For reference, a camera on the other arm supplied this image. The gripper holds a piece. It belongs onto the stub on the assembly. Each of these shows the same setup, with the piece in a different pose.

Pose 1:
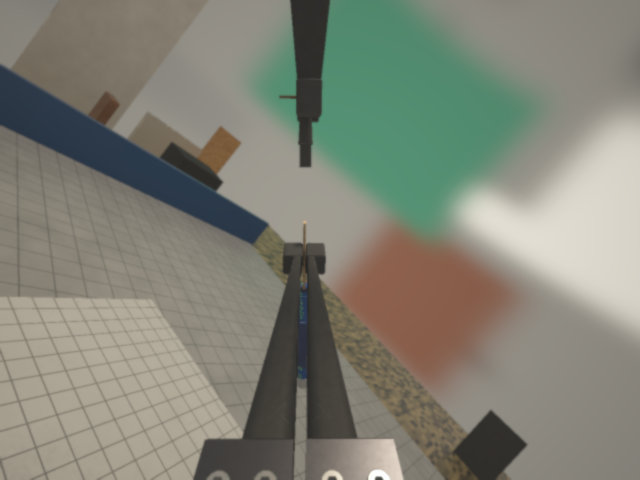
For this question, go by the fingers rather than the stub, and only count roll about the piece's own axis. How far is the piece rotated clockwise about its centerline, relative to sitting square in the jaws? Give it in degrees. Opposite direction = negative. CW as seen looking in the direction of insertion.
0
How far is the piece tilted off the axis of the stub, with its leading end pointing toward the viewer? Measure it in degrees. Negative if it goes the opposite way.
0

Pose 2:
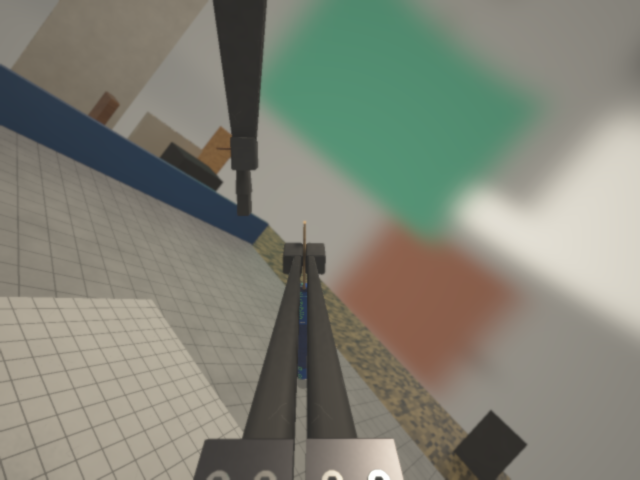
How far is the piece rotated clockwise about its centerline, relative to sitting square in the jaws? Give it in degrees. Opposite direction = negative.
5
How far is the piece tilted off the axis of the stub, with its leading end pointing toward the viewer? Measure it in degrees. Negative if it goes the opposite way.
0

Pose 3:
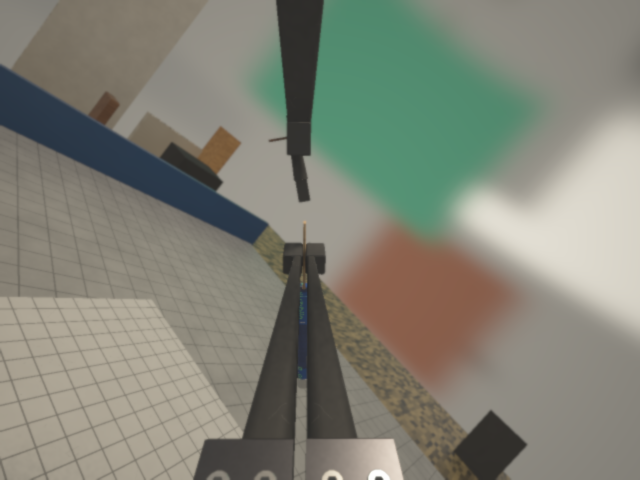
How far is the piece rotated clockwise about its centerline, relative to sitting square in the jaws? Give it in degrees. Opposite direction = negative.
0
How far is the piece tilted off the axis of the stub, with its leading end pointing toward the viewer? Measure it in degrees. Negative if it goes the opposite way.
6

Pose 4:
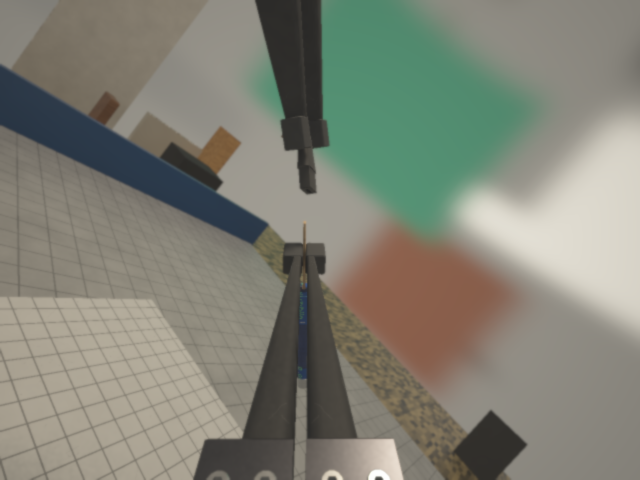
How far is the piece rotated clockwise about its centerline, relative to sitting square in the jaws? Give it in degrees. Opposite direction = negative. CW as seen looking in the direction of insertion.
-9
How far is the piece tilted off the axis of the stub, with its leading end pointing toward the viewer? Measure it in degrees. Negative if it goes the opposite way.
24
